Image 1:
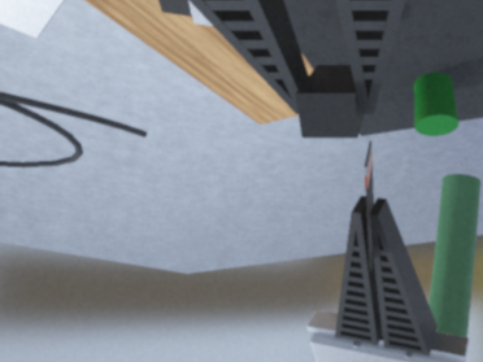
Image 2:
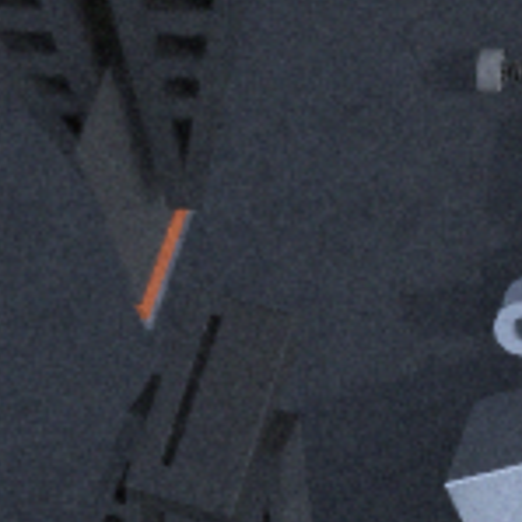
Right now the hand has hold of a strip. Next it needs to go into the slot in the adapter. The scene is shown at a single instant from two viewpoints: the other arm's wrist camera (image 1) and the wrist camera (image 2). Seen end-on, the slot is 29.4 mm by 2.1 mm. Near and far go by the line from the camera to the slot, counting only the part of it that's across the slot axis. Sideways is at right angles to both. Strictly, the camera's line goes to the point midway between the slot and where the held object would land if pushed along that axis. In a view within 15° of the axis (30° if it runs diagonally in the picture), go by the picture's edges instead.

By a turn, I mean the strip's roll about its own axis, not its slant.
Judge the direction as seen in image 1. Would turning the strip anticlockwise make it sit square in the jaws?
no

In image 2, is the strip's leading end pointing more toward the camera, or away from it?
away

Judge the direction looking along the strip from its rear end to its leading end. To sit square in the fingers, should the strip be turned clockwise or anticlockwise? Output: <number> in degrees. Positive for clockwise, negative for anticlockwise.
-15

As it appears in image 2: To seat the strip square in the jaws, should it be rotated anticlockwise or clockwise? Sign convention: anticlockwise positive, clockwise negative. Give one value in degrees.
+15
